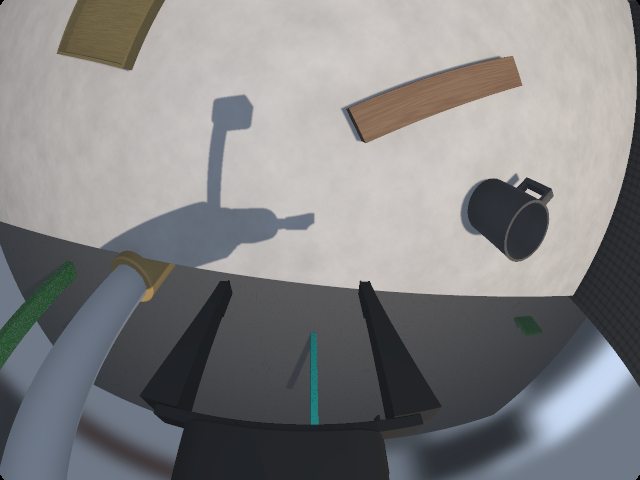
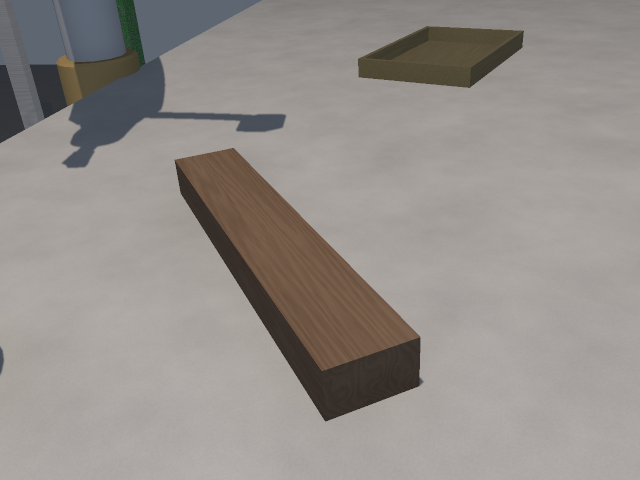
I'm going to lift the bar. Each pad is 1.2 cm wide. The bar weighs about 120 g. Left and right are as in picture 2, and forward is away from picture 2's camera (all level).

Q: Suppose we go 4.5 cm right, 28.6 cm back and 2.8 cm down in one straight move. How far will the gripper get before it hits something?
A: All the way
